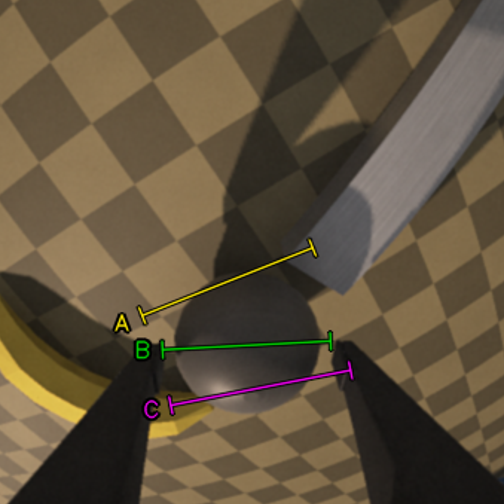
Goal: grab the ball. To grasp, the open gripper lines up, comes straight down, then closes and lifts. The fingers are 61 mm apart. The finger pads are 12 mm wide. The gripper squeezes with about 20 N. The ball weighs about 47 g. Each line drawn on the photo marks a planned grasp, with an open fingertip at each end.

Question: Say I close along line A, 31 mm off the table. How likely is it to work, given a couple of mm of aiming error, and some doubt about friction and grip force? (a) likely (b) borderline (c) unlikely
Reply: c
